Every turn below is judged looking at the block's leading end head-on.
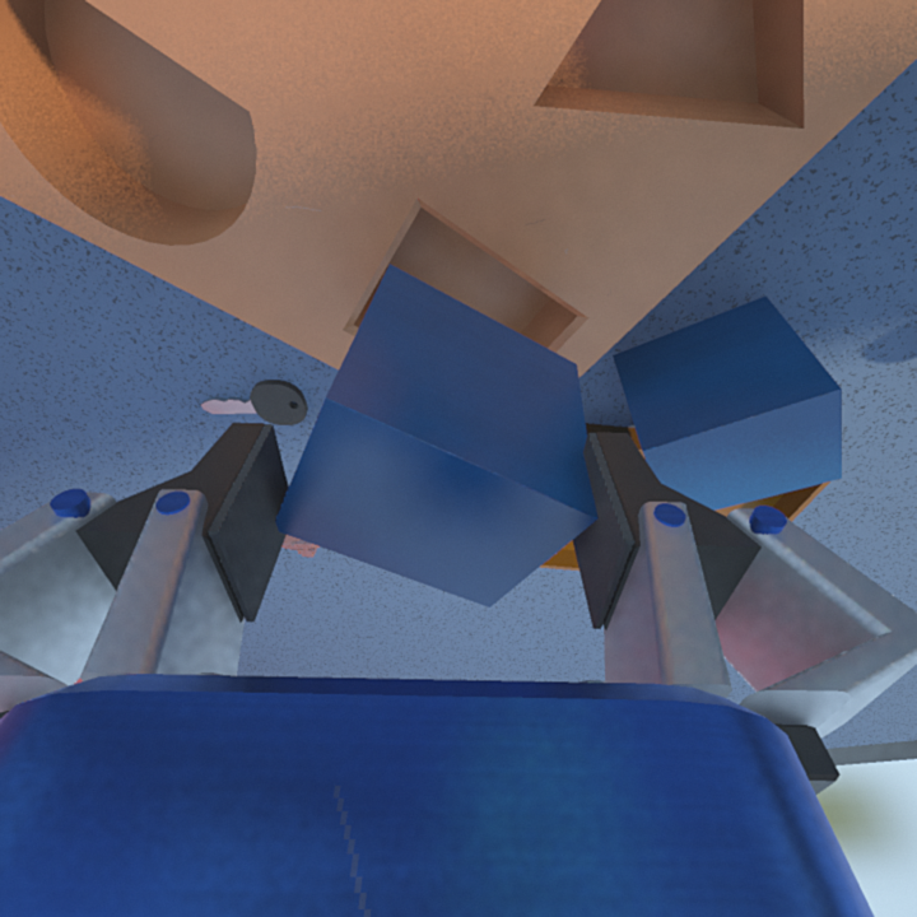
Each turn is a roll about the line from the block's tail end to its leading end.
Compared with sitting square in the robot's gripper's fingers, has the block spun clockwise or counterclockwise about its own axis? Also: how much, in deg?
counterclockwise, 26°

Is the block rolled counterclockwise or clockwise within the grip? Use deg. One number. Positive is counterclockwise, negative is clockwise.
26
